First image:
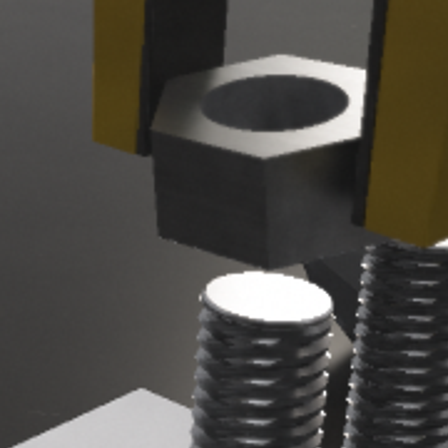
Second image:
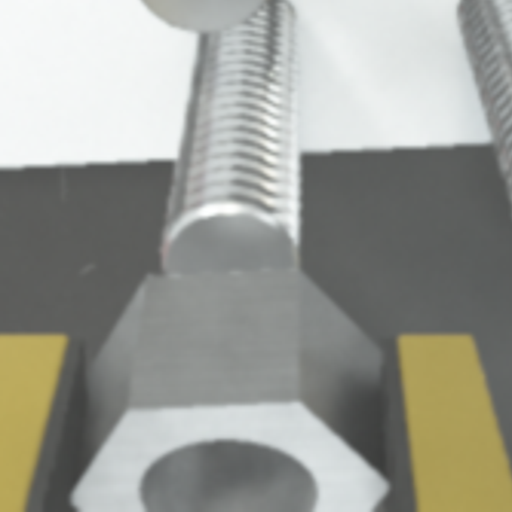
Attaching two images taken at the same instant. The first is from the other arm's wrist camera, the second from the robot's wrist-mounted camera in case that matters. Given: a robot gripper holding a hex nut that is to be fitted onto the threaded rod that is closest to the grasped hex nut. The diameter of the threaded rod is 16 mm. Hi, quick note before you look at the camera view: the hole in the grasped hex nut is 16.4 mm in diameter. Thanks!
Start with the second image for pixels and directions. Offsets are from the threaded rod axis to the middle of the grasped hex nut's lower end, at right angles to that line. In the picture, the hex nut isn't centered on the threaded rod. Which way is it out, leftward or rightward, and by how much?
Rightward, 1.3 mm
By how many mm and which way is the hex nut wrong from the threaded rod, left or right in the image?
1.3 mm right
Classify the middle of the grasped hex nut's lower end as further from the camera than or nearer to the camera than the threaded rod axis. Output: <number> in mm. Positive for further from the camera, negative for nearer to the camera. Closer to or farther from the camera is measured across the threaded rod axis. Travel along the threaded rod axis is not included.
1.1
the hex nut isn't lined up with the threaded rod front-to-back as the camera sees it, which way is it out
back, away from the camera
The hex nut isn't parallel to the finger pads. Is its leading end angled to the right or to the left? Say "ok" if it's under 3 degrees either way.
ok
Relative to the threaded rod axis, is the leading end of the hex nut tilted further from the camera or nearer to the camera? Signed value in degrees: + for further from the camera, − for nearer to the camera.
-10
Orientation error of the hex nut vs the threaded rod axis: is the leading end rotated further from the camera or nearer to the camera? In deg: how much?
Nearer, 10 degrees
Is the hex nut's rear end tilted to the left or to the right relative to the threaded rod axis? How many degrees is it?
Right, 1 degree
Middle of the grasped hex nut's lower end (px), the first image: (277, 210)
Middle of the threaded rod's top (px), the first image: (267, 295)
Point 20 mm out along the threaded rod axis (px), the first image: (281, 134)
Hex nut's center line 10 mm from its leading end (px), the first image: (274, 131)
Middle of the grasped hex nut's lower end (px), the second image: (236, 354)
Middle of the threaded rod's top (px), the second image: (230, 265)
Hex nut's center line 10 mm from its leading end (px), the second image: (230, 453)
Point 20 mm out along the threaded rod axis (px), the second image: (218, 417)
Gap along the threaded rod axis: 11.4 mm
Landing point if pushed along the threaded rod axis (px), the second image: (241, 274)
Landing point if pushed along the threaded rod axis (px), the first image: (269, 301)
